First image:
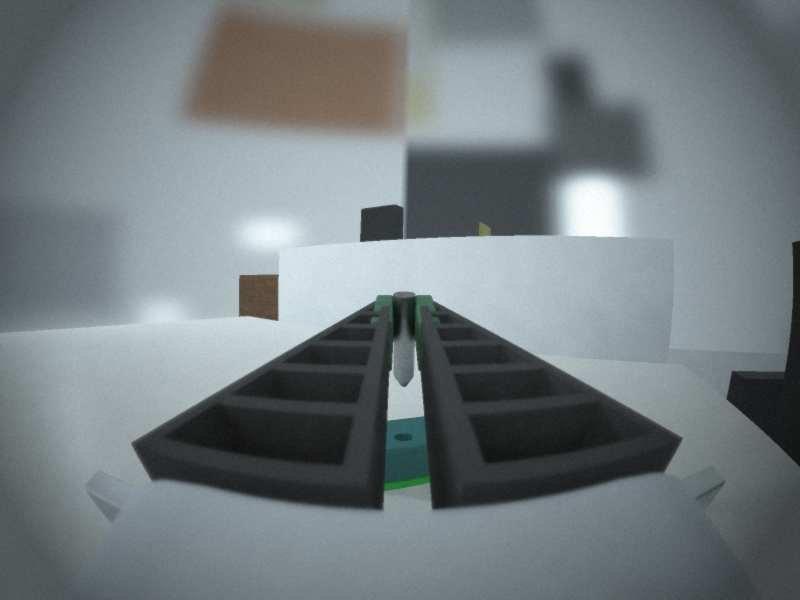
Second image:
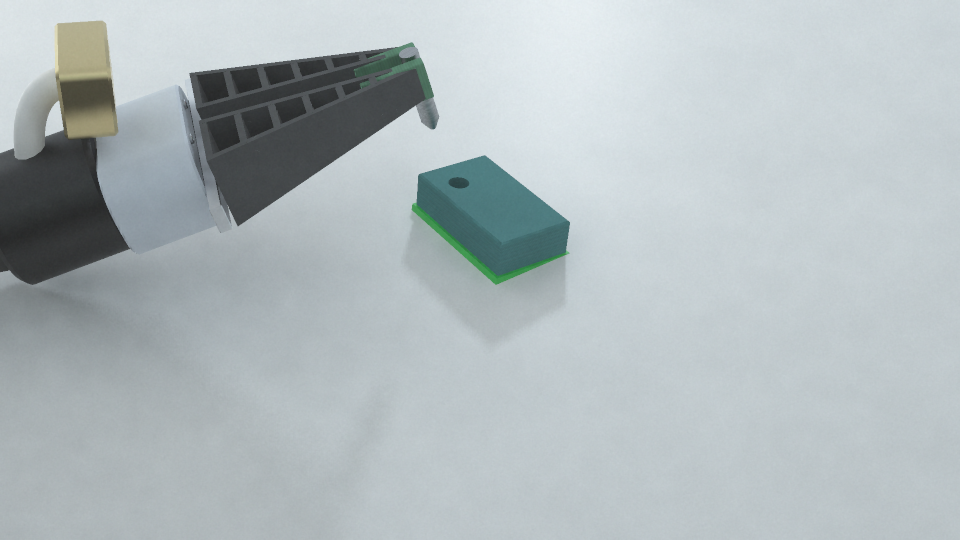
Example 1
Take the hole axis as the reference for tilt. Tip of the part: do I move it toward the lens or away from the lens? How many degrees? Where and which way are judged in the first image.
Toward the lens, 19°
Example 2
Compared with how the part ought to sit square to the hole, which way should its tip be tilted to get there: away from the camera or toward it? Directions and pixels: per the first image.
Toward it
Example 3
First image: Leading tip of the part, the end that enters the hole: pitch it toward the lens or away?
Toward the lens
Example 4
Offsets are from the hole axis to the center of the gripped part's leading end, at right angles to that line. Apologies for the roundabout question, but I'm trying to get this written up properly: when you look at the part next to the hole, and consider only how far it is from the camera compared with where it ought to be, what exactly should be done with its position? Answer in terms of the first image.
Move it farther from the camera
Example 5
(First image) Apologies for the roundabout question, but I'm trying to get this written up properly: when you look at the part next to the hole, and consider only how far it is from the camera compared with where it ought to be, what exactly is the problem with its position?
It's too close to the camera
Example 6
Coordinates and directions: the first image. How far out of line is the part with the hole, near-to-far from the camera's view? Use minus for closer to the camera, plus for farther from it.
-15.8 mm
